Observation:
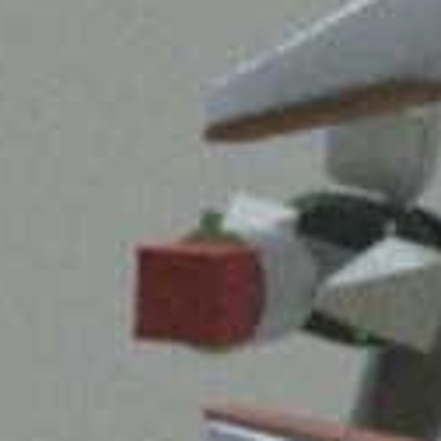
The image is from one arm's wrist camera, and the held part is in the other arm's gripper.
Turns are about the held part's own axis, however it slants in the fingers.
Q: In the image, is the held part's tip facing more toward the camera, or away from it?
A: toward
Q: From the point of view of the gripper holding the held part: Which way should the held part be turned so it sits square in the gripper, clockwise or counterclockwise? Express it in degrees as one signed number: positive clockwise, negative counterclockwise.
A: -12
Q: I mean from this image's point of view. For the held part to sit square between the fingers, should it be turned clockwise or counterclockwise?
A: clockwise
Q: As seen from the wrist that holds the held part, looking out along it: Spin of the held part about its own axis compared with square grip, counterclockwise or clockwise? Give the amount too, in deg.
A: clockwise, 12°
